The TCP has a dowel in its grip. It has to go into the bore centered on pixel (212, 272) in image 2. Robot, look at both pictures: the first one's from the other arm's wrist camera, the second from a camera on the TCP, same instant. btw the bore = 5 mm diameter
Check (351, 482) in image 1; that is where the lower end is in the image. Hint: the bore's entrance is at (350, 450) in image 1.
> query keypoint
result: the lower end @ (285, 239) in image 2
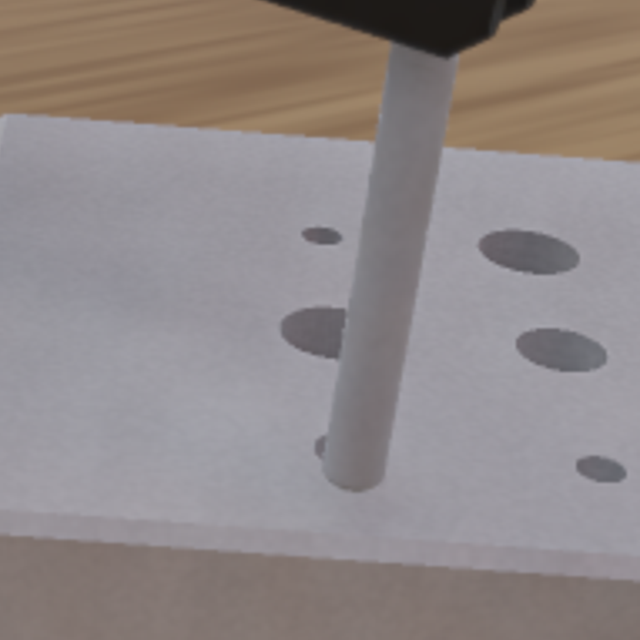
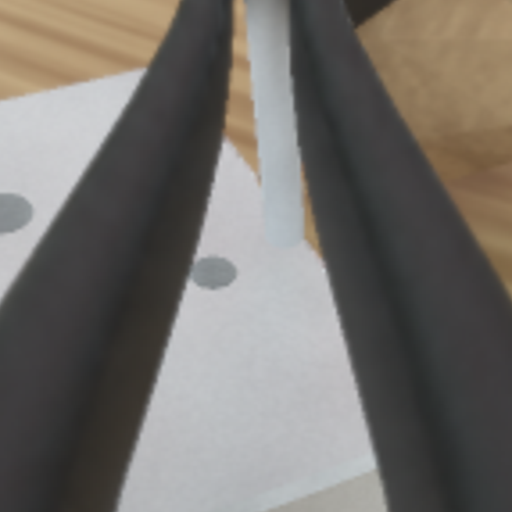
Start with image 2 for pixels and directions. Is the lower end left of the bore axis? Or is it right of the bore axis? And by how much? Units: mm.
right, 7.4 mm
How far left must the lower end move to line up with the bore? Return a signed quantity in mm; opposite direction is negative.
+7.4
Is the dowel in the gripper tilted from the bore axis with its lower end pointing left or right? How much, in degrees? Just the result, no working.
right, 6°
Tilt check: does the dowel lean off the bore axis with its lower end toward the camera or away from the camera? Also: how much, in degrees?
away, 1°
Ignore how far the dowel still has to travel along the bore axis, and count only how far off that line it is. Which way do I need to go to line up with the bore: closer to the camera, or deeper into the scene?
Closer to the camera.
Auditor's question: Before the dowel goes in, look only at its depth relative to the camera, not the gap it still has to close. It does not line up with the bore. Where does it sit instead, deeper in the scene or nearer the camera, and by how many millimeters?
Deeper in the scene, 3.0 mm
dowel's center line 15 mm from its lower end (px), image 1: (388, 266)
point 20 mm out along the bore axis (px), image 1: (388, 184)
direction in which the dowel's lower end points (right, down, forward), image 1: [-0.11, 0.90, 0.41]
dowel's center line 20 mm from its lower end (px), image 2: (273, 89)
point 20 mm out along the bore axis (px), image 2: (215, 123)
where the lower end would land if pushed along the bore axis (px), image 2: (284, 255)
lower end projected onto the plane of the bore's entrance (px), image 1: (346, 512)
